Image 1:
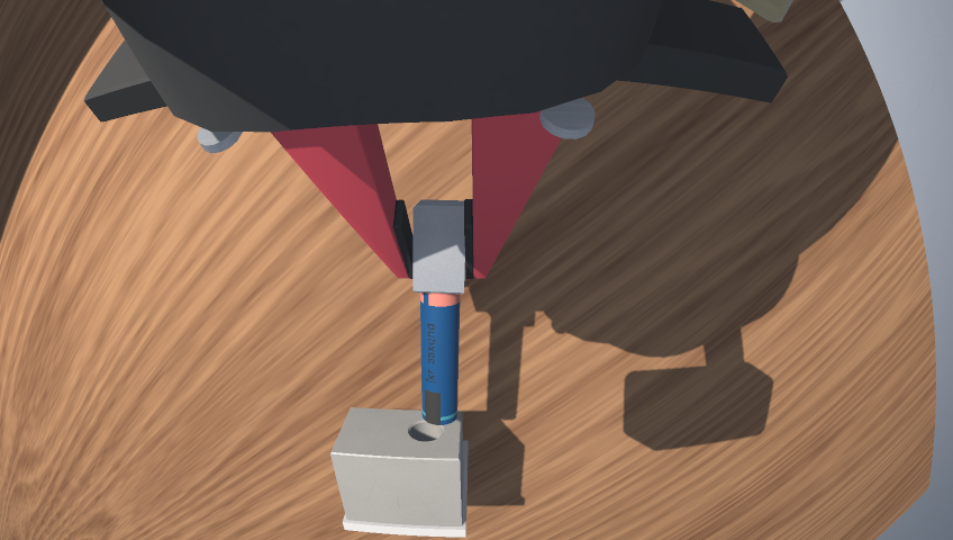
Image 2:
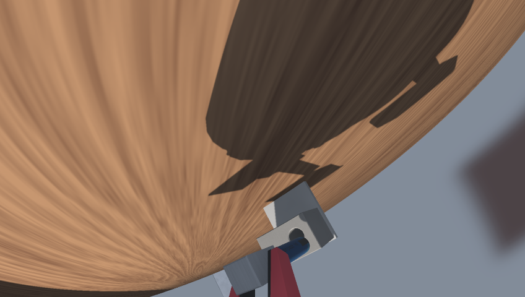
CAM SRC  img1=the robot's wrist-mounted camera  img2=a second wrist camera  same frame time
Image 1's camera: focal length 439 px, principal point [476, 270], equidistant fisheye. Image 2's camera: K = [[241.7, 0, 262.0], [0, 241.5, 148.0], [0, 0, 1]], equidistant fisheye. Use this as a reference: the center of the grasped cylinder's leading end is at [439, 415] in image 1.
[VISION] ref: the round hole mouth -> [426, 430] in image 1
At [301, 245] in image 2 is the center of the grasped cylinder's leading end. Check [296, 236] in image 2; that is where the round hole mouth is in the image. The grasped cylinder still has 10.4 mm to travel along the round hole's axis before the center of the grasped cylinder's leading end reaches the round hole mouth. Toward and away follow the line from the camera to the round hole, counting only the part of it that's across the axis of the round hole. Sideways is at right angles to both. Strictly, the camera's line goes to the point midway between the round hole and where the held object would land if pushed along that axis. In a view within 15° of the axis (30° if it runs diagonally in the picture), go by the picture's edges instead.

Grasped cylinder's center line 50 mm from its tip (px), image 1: [441, 242]
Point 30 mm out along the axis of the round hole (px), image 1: [420, 344]
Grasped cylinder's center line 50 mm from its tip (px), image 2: [255, 269]
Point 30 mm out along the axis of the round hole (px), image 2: [272, 247]
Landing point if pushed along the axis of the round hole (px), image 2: [307, 241]
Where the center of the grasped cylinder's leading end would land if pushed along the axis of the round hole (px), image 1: [441, 443]
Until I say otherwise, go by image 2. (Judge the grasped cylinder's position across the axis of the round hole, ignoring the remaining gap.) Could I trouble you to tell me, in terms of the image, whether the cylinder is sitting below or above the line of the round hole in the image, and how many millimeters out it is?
Below, 6.3 mm
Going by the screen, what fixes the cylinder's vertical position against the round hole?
Bring it higher
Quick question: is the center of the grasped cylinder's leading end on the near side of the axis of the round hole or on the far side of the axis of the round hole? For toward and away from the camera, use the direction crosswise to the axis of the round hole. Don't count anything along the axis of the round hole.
Near side
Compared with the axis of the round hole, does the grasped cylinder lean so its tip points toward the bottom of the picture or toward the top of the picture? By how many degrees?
Down, 1°
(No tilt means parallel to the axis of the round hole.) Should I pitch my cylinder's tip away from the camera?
No.
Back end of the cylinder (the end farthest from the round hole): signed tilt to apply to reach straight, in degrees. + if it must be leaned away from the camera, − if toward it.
2°
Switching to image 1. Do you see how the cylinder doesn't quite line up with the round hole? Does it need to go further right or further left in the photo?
It needs to go further left.
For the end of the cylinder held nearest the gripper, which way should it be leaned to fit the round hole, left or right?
left
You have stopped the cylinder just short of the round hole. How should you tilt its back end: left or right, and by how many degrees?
Left, 2°
